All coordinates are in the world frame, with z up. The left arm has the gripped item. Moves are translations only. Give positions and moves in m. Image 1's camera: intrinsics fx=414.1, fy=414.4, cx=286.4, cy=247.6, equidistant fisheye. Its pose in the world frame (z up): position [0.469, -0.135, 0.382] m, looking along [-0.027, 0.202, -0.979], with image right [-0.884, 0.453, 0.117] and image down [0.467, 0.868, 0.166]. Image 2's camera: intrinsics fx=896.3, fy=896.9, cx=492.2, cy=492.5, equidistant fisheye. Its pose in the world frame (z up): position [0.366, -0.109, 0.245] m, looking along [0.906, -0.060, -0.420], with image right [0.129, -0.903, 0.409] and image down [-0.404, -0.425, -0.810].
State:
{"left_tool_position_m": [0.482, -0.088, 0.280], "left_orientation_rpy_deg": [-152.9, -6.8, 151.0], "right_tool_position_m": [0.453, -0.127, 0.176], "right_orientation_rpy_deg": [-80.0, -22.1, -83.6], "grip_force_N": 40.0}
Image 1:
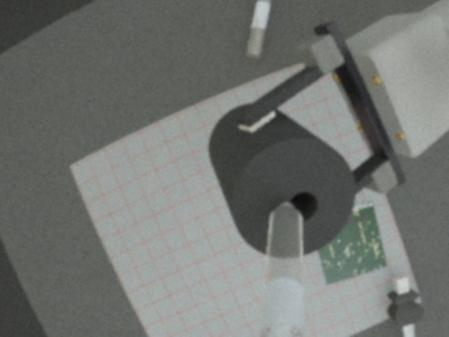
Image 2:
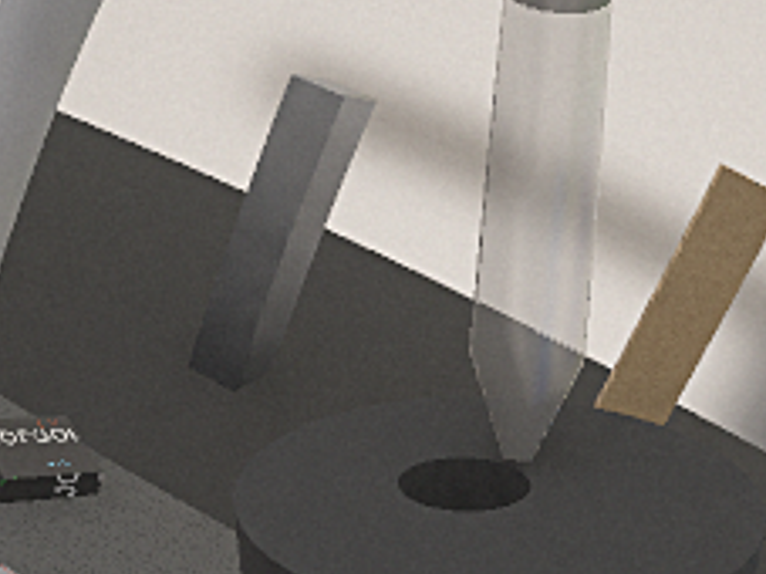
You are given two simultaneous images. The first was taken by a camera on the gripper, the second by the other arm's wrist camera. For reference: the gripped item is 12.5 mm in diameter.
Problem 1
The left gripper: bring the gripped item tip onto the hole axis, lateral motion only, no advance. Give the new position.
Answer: [0.476, -0.084, 0.278]
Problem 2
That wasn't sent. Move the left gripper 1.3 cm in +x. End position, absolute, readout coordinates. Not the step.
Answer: [0.495, -0.088, 0.280]
